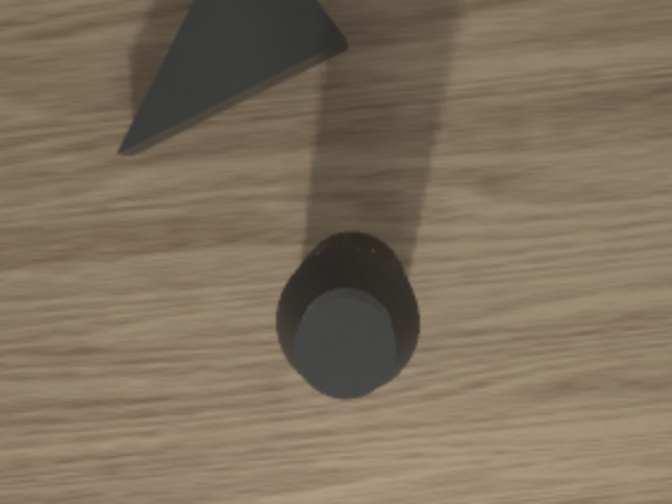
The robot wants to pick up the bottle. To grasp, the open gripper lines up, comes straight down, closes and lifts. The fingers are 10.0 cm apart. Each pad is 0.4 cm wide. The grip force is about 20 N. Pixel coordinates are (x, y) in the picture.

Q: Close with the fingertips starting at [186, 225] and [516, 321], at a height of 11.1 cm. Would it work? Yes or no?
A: No
